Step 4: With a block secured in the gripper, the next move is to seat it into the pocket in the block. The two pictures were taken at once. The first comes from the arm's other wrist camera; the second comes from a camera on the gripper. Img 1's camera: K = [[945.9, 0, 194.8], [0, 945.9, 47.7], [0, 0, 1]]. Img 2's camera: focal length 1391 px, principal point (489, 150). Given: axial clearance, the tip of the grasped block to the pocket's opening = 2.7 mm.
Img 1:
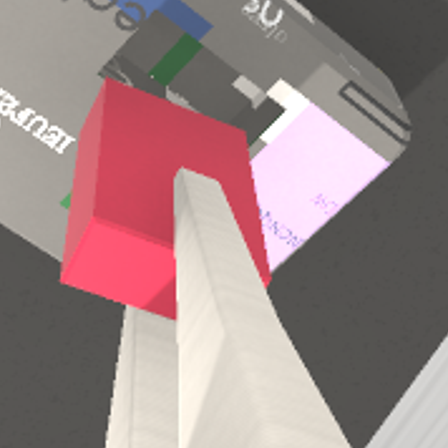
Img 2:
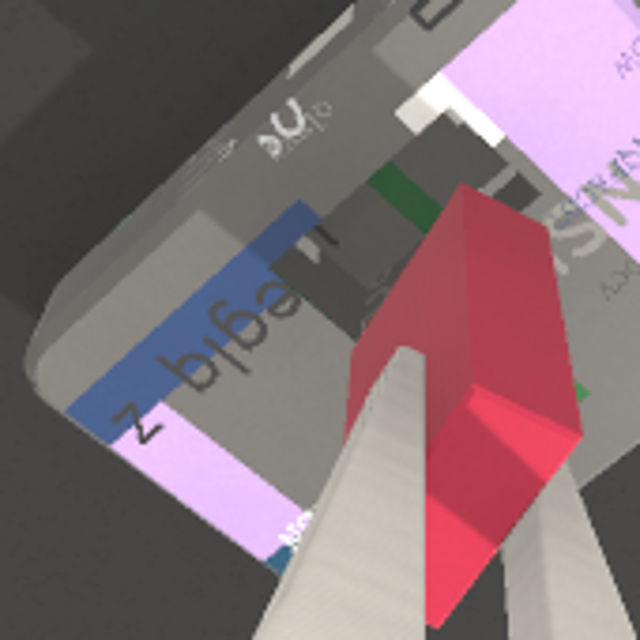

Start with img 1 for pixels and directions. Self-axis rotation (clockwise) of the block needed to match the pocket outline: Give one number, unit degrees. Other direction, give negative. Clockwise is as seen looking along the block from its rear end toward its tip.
15.7

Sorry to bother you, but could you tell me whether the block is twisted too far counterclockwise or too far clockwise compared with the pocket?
Counterclockwise

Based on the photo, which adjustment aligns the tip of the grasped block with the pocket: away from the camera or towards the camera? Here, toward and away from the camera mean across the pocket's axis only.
towards

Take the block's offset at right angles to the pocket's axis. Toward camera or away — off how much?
4.7 mm away from the camera.

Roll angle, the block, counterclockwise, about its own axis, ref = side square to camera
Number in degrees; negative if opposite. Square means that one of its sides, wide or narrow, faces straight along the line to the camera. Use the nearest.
-25.4
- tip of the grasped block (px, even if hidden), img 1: (162, 130)
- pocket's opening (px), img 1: (193, 91)
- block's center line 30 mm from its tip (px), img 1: (165, 256)
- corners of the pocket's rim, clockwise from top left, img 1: (155, 8), (287, 109), (227, 168), (96, 73)
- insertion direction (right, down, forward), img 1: [-0.04, -0.42, 0.91]
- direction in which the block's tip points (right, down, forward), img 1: [-0.04, -0.42, 0.91]
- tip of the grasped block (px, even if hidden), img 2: (447, 287)
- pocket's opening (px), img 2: (403, 231)
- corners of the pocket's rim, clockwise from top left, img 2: (267, 268), (449, 106), (541, 194), (361, 347)
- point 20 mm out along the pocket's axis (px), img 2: (400, 339)
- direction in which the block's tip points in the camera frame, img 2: [-0.04, -0.42, 0.91]
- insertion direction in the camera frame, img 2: [-0.04, -0.42, 0.91]
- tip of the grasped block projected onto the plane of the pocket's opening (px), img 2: (447, 274)
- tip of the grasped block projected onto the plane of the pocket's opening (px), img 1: (162, 121)
